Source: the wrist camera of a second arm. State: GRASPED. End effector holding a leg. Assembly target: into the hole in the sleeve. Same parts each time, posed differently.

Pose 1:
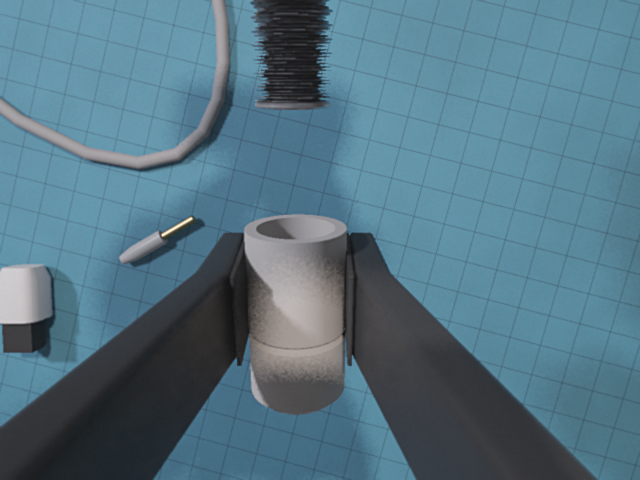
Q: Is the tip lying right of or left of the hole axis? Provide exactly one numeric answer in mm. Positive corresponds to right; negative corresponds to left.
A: -0.1
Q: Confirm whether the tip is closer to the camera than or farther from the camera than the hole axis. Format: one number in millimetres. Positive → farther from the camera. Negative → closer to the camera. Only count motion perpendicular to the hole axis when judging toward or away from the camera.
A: -0.5
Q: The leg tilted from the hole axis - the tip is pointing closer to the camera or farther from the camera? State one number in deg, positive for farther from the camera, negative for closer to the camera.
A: 0

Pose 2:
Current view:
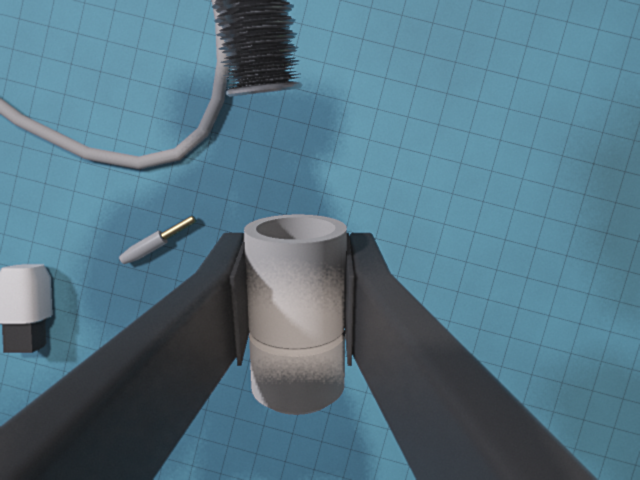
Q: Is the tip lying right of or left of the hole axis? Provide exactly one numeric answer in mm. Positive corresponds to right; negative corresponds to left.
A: -5.7
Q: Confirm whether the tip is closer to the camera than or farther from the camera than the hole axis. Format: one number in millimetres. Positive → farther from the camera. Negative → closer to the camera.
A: 1.6
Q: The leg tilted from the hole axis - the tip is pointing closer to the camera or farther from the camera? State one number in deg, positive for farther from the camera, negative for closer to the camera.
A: -2

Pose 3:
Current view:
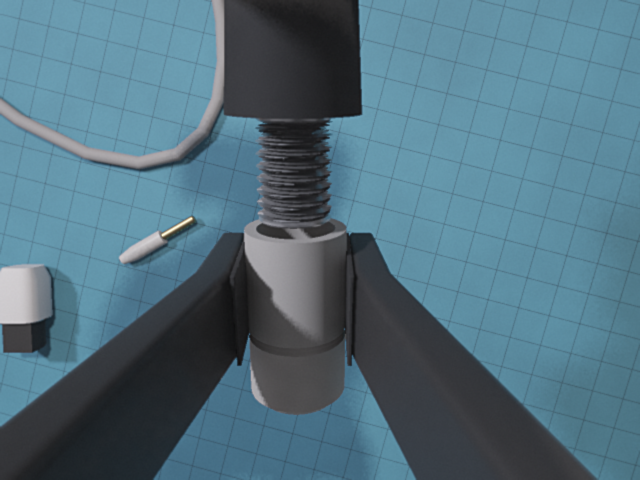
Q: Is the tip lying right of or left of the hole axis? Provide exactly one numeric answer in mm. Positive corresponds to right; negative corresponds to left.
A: -0.1
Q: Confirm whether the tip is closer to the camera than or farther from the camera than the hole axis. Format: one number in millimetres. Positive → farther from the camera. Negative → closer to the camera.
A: -0.4
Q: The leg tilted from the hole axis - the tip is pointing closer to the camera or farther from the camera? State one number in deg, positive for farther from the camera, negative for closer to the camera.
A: 0

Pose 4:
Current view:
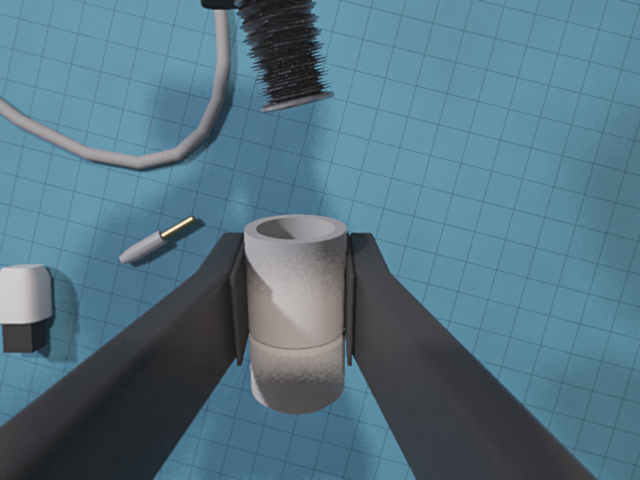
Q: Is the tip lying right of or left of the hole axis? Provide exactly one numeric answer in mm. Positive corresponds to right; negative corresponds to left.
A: 1.0
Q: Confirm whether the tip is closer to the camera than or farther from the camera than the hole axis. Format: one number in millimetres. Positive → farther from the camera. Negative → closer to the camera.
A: 1.6
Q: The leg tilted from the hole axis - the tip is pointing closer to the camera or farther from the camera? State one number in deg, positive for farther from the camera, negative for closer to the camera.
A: -1

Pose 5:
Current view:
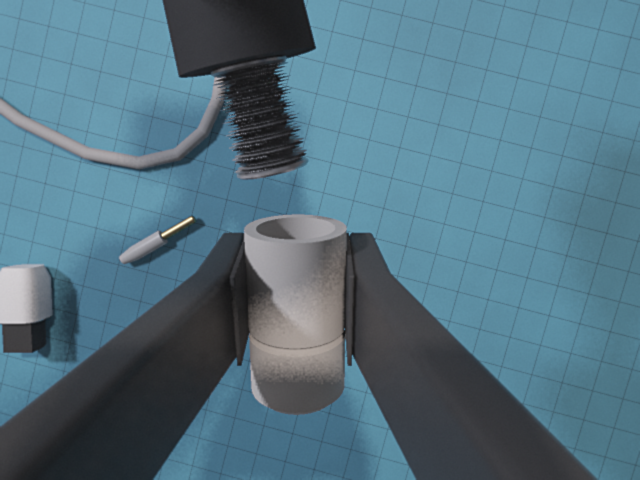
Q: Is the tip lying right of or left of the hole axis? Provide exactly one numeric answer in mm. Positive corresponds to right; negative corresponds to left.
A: -4.4
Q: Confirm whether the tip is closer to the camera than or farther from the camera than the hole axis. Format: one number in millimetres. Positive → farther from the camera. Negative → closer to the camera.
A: 1.2
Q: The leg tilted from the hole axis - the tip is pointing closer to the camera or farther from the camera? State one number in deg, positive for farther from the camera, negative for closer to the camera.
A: -2

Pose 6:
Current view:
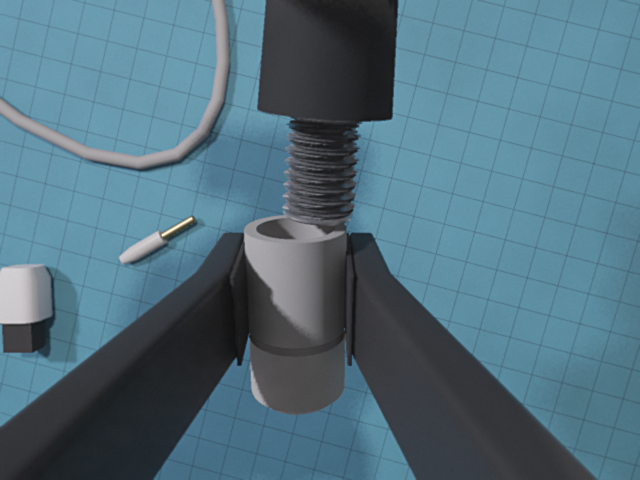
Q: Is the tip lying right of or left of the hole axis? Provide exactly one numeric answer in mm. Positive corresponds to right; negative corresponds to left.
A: 4.9
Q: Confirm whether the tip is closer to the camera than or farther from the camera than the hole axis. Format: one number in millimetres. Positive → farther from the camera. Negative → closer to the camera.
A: 2.1
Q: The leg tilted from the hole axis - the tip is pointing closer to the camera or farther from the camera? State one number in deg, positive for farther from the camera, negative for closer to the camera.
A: 2

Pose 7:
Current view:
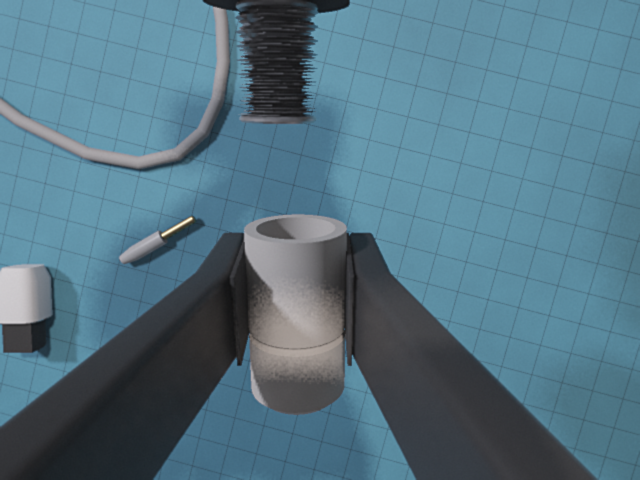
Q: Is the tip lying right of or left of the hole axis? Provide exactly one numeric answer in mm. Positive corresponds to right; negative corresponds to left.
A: -3.2
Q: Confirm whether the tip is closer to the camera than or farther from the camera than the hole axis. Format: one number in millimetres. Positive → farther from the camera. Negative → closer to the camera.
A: -1.1
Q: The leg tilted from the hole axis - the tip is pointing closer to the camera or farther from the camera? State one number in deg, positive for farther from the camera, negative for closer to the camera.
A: -2

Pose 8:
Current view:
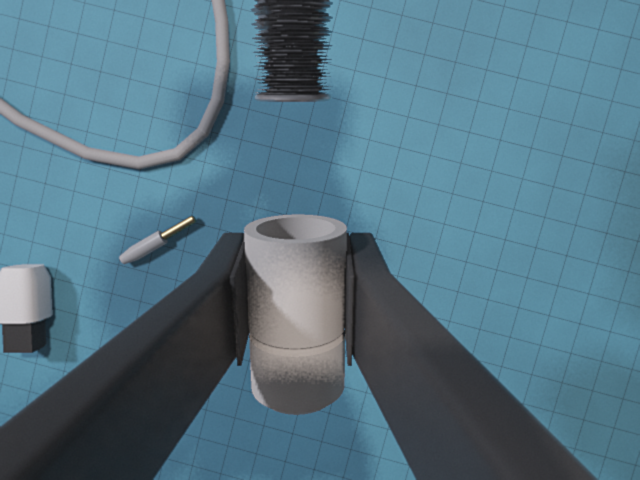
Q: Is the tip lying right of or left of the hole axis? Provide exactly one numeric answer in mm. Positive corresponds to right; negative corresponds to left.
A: 0.0
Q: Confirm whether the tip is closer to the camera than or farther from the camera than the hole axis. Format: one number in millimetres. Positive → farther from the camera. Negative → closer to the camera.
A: 0.0
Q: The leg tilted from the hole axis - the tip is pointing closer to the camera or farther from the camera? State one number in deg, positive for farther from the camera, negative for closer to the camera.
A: 0
